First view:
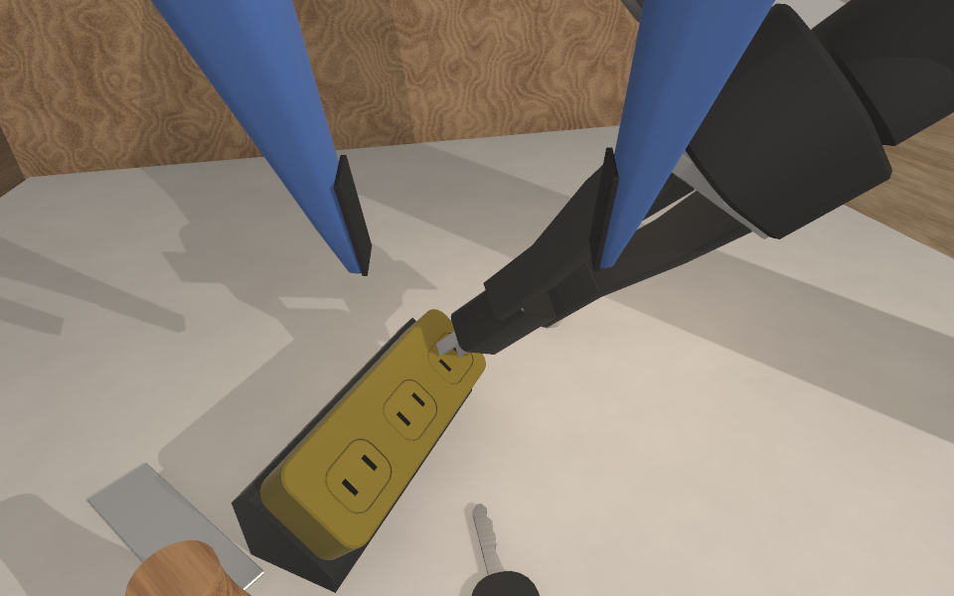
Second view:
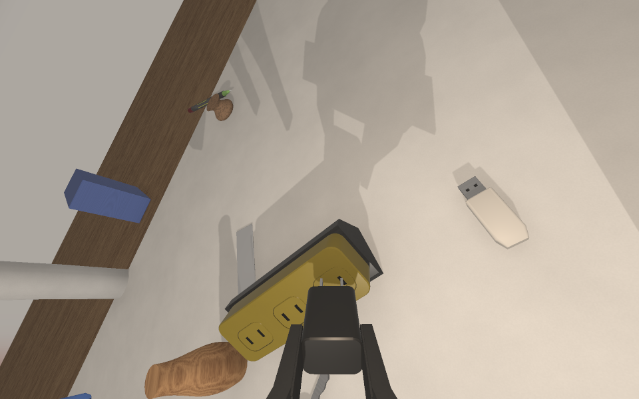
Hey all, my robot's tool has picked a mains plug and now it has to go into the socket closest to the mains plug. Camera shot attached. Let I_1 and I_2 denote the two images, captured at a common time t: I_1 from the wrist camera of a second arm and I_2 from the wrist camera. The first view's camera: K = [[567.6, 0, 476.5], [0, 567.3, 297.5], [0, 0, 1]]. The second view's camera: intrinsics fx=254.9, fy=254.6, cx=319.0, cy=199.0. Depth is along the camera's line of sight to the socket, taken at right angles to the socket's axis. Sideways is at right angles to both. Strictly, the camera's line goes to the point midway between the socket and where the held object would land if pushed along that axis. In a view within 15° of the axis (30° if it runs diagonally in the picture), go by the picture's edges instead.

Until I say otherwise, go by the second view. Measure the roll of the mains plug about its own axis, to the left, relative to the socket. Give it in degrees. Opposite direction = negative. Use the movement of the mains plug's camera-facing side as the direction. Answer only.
-39
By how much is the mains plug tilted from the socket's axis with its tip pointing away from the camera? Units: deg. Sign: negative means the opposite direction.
+2
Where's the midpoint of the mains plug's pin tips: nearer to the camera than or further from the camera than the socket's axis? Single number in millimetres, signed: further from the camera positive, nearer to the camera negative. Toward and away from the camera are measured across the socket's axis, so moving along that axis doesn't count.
-3
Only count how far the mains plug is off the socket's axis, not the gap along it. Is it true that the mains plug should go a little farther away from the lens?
Yes
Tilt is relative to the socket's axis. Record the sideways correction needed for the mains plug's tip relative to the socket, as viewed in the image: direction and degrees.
Right, 7°
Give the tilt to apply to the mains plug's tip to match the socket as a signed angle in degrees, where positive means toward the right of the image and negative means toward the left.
+7°
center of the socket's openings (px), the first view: (451, 357)
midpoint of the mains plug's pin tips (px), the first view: (448, 350)
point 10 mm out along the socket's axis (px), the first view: (463, 348)
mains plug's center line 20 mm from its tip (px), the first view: (477, 332)
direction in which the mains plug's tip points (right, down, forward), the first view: [-0.69, 0.48, 0.54]
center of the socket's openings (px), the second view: (334, 285)
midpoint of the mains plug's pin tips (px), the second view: (331, 282)
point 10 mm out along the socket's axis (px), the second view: (332, 295)
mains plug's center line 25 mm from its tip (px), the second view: (331, 309)
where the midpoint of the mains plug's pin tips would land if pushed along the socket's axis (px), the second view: (331, 281)
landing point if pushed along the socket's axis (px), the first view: (446, 351)
